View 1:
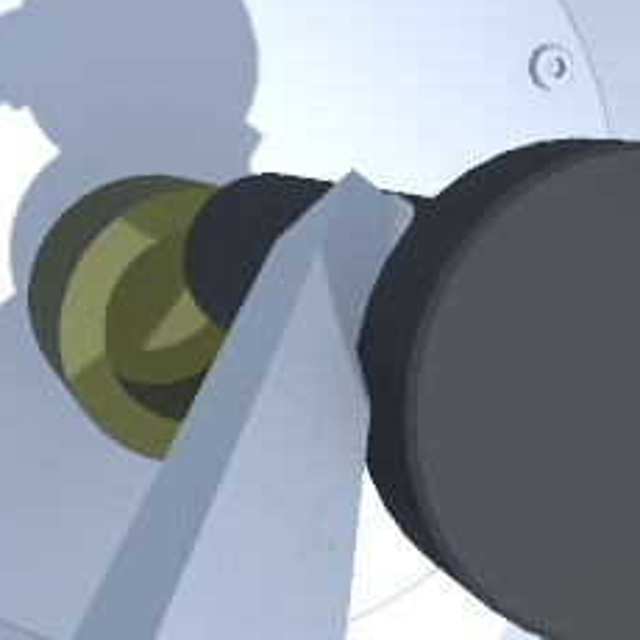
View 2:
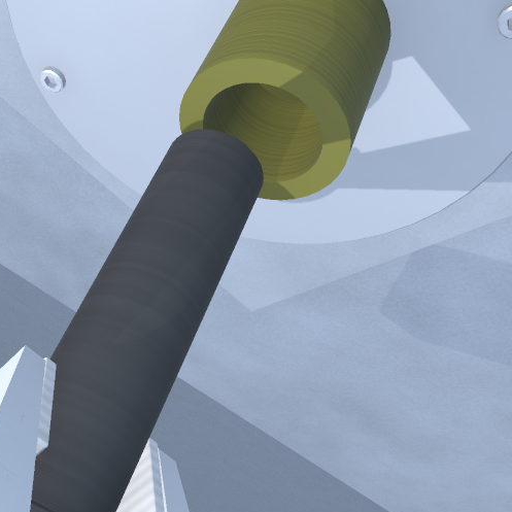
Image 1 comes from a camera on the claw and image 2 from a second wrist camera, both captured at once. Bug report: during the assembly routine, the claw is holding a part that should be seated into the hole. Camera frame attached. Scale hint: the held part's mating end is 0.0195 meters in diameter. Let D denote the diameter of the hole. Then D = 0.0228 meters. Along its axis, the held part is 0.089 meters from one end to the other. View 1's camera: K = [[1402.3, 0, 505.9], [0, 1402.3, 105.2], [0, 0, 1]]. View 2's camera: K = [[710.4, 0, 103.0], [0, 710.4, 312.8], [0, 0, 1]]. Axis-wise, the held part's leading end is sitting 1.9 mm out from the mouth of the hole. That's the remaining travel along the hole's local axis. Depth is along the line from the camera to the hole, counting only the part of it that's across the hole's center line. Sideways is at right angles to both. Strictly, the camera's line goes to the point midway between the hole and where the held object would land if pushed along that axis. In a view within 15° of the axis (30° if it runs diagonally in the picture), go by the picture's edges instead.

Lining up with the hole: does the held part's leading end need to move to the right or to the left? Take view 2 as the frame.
Right
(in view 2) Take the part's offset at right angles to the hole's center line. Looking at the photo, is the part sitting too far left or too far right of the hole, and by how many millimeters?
Too far left, 5.0 mm
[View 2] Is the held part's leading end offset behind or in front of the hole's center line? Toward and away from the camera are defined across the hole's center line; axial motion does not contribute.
Behind
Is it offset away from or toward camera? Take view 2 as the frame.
Away
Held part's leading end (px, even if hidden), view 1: (263, 254)
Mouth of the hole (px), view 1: (203, 325)
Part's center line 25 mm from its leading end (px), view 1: (327, 278)
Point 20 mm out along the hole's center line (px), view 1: (246, 352)
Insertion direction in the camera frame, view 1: [-0.42, 0.00, 0.91]
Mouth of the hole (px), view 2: (260, 135)
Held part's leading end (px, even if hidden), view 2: (218, 162)
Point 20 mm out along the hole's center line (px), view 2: (225, 209)
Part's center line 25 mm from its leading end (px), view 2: (171, 255)
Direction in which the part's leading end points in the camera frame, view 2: [0.41, -0.77, 0.49]
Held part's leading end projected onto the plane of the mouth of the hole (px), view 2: (221, 156)
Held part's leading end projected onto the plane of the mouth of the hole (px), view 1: (258, 253)
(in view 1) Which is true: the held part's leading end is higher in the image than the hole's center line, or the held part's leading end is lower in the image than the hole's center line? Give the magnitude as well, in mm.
10.3 mm higher
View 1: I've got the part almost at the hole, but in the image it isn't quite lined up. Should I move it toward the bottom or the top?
bottom
